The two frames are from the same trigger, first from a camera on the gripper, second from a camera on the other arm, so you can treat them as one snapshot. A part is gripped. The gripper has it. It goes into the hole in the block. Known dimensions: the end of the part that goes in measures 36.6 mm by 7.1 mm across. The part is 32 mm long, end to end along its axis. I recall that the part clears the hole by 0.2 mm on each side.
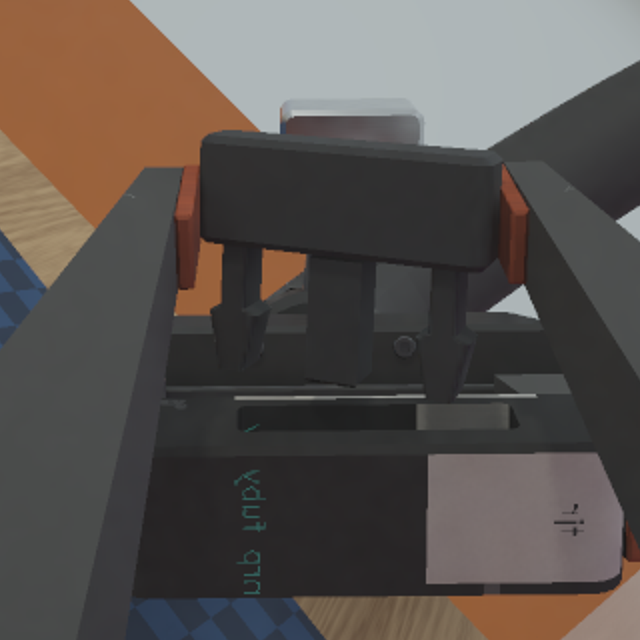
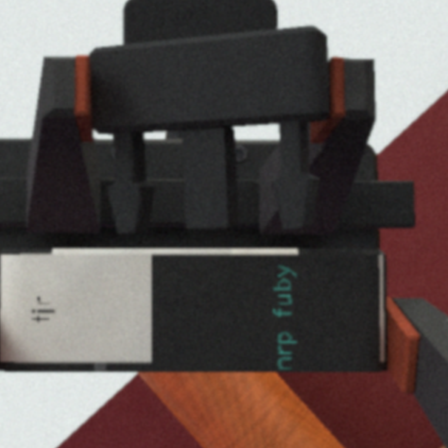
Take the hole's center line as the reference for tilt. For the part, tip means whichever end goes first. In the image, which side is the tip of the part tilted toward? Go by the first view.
Left
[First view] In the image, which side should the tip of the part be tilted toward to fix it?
Right
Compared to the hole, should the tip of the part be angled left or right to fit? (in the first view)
Right.
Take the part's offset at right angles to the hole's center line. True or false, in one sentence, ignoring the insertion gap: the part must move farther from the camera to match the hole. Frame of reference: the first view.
False, it must not move farther from the camera.
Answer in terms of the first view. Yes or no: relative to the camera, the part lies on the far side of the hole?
Yes
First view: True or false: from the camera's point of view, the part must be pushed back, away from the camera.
False
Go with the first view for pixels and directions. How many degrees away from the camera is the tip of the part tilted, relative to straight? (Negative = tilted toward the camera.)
-7°
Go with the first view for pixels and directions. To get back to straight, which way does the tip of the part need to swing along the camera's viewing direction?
Away from the camera
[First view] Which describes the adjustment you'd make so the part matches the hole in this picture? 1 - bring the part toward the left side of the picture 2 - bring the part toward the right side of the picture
2
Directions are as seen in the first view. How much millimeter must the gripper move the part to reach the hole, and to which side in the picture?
5.2 mm to the right
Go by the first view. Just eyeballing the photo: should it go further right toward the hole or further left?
It should go further right.
